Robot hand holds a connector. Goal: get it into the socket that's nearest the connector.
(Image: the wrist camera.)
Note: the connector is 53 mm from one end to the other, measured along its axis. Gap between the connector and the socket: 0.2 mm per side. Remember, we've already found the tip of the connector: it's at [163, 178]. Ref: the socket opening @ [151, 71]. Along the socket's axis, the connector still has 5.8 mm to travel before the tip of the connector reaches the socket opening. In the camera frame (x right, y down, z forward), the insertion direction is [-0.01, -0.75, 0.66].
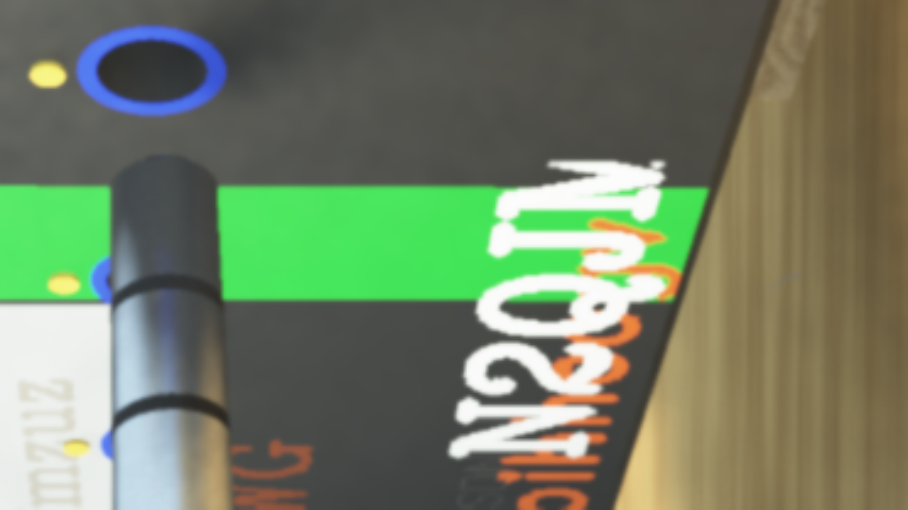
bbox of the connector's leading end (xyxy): [125, 154, 200, 200]
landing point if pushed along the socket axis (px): [164, 97]

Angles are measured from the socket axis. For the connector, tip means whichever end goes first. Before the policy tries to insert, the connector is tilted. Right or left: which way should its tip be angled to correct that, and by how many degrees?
Right, 2 degrees

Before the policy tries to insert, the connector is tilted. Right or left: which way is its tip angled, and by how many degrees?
Left, 2 degrees
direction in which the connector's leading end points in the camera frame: [-0.05, -0.70, 0.72]
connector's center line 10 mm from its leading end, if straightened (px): [160, 330]

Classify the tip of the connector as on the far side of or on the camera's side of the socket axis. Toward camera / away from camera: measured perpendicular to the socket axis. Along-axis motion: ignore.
far side

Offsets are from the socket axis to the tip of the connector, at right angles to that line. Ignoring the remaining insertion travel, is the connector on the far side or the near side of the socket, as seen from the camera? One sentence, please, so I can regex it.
It is on the far side.

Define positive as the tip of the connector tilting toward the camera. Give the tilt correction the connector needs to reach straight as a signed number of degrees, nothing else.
5

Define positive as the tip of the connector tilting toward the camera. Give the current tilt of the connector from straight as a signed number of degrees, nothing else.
-5
